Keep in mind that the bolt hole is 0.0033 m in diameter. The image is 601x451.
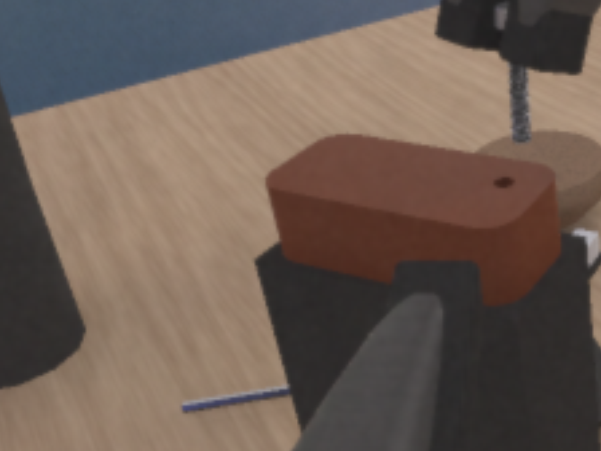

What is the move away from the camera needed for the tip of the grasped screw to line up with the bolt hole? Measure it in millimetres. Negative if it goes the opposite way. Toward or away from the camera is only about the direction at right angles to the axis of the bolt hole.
0.7

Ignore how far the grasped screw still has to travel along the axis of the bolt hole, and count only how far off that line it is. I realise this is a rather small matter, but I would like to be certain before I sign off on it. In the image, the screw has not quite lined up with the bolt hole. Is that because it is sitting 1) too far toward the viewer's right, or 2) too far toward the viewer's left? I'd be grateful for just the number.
1
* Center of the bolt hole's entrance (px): [503, 182]
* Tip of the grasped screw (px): [521, 140]
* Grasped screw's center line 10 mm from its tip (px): [518, 75]
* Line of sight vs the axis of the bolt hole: 62 degrees
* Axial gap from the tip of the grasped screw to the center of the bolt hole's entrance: 7.0 mm
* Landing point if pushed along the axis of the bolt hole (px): [525, 182]
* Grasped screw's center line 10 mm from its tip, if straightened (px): [515, 77]
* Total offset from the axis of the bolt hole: 3.4 mm
